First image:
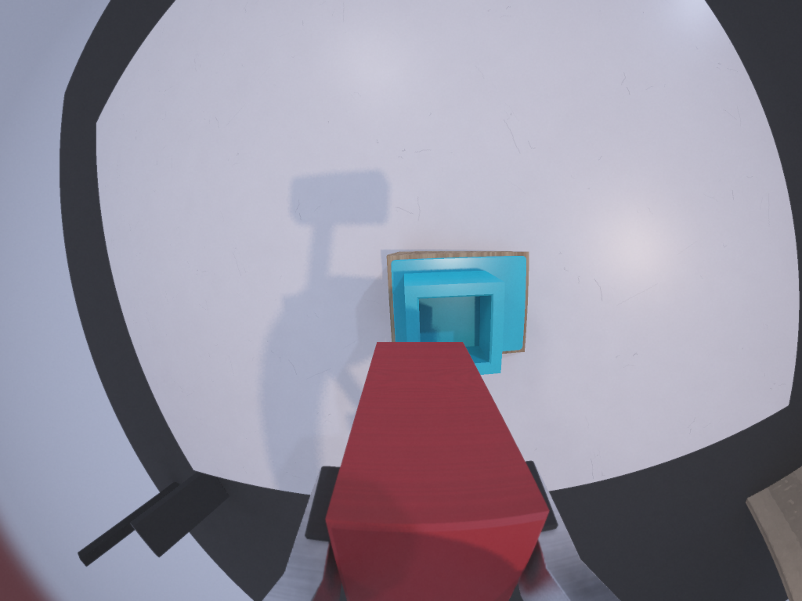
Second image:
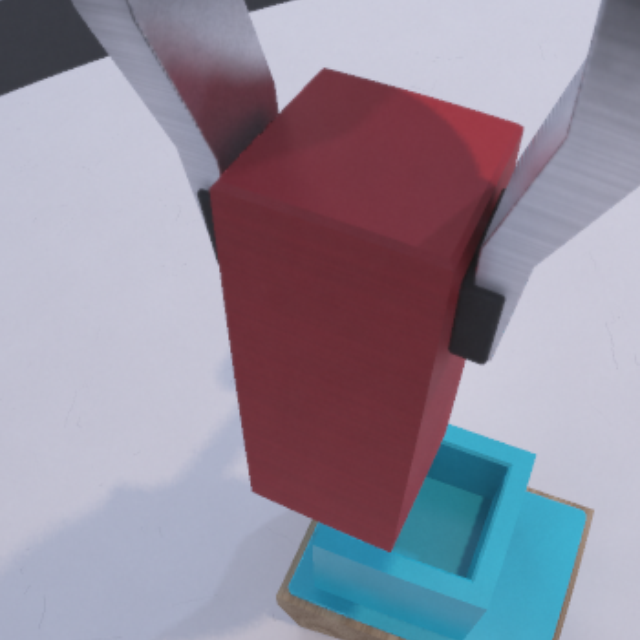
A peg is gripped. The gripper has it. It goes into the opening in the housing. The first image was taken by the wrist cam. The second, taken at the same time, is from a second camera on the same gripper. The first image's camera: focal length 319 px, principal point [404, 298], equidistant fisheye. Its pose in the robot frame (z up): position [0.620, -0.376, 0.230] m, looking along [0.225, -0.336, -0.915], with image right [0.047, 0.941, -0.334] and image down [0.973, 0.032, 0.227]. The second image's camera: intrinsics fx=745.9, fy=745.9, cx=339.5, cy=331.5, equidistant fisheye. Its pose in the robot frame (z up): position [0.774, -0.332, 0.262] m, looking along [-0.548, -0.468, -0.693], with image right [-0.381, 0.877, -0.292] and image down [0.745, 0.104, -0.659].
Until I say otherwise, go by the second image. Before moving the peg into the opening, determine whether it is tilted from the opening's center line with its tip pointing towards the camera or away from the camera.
Towards
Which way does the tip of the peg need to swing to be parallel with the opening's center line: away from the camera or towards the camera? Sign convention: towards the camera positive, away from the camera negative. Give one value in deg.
-3
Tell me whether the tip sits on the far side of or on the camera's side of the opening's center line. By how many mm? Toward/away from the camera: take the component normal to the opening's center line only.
Camera's side, 8.1 mm
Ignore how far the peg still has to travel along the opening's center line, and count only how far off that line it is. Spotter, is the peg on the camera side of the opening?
Yes
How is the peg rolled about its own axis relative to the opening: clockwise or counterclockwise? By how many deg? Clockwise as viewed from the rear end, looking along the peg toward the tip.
Clockwise, 3°
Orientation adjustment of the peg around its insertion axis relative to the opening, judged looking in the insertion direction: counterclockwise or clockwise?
counterclockwise
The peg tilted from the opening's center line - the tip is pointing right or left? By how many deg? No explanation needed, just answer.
0°
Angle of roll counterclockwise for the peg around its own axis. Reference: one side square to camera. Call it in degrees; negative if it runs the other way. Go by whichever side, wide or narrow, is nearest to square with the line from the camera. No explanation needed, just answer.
-20
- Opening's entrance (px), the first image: [456, 332]
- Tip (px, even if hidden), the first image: [419, 380]
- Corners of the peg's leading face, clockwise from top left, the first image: [379, 343], [460, 343], [455, 412], [381, 413]
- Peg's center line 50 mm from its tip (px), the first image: [424, 441]
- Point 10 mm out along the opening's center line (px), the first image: [459, 338]
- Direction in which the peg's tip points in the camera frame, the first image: [0.01, -0.18, 0.98]
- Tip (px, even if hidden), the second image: [351, 464]
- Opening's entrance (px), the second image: [430, 498]
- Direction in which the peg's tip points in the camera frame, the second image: [-0.03, 0.63, 0.78]
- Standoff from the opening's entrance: 30.7 mm
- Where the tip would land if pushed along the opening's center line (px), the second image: [348, 507]
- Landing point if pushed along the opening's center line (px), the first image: [417, 355]
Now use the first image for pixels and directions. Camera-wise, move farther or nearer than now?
Nearer
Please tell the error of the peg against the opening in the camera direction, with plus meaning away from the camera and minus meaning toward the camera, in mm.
+7.0 mm
